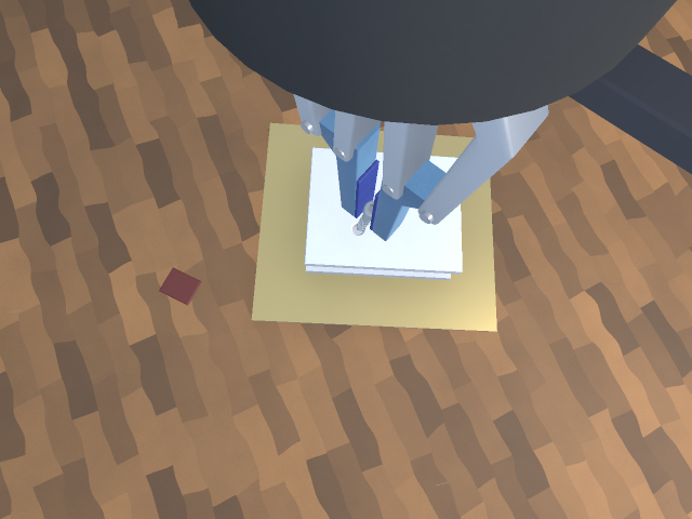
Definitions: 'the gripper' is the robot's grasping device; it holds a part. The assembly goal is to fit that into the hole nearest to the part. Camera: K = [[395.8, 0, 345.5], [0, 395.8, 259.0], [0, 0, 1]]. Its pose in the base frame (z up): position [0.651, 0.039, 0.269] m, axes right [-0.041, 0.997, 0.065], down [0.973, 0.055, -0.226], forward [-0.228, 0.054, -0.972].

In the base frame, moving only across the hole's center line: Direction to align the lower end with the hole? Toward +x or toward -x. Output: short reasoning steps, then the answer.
Move to the right ≈ -0.9 mm, along [0.26, 0.97, 0.00]
Move further from the camera ≈ 1.2 mm, along [-0.97, 0.26, 0.00]
x: -0.9 × 0.26 + 1.2 × -0.97 = -1.4 mm
Final answer: -x
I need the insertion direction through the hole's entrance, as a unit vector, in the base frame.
[0.00, 0.00, -1.00]
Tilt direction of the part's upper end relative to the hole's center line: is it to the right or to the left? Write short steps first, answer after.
Lower end at (360,226)
30 mm back along its center line: (372,210)
If it were straight, that would be at (367,206)
The difference has a component of 5.8 px to the right
At about 2.24 px/mm, that's 5.8 / 2.24 = 2.6 mm
Its upper end leans asin(2.6 / 30) = 5° that way, so its lower end points to the left
Final answer: right
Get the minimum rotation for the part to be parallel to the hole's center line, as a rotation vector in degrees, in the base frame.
[4, -3, 0]
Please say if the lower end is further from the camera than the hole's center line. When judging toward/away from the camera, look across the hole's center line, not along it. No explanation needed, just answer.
no
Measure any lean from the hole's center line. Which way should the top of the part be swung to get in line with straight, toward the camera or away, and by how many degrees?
Away from the camera, 2°
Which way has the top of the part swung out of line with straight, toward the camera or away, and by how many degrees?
Toward the camera, 2°
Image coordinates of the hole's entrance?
(358,228)
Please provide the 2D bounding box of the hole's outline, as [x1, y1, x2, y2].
[352, 223, 363, 234]
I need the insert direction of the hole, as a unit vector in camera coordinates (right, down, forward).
[-0.06, 0.23, 0.97]
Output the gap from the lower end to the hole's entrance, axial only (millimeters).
7.5 mm
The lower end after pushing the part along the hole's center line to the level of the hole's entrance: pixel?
(359,231)
